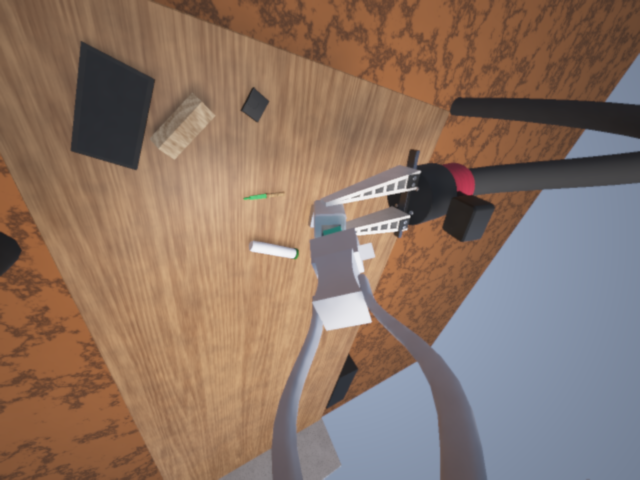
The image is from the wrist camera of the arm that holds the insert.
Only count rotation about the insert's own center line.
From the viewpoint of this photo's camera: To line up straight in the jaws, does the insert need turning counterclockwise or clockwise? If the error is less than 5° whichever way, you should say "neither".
counterclockwise
